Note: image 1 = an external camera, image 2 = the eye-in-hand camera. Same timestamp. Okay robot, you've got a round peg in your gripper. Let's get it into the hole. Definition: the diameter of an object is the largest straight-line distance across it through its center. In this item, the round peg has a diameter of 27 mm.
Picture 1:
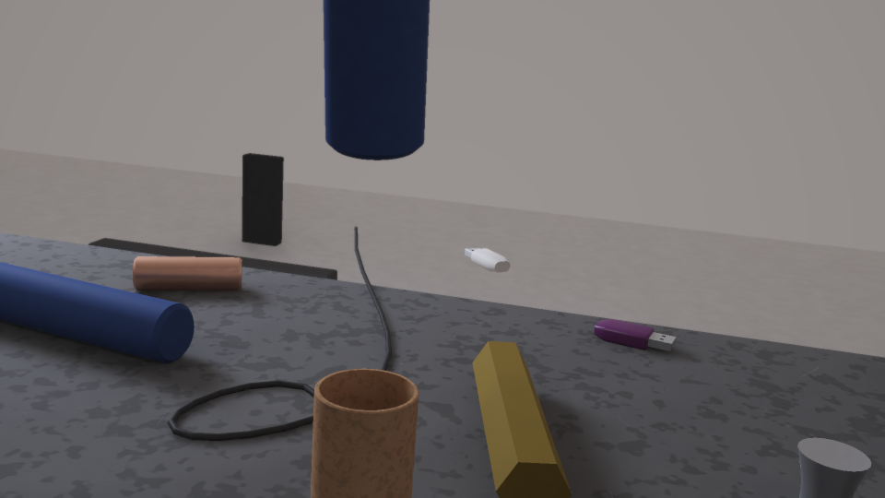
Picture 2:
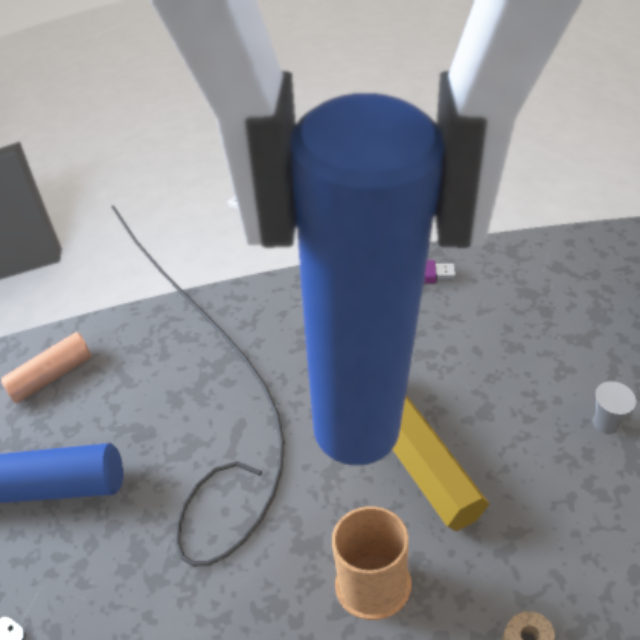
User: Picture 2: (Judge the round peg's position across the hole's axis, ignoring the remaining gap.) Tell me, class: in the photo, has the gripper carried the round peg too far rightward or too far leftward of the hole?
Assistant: It has carried it too far leftward.
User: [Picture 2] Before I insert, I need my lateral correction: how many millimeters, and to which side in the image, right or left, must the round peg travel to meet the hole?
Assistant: 1.8 mm, right
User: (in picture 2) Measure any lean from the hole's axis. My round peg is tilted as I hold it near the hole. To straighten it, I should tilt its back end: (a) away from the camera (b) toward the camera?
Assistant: a
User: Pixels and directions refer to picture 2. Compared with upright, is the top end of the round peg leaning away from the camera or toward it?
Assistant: toward
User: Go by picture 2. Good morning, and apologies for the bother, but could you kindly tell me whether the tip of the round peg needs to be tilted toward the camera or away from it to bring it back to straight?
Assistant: Toward
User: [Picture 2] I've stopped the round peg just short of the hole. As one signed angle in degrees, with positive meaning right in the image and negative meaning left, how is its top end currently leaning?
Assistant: 3°
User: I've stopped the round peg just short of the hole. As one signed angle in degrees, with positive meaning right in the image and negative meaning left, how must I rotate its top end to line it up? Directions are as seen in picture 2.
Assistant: -3°
